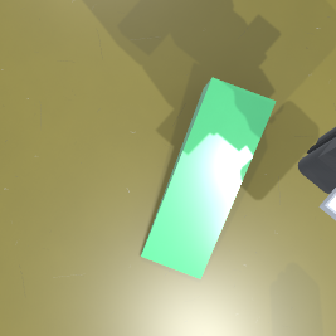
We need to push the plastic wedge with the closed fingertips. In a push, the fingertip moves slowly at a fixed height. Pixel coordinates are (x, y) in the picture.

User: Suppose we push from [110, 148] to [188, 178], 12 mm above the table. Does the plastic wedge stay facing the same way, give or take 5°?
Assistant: No
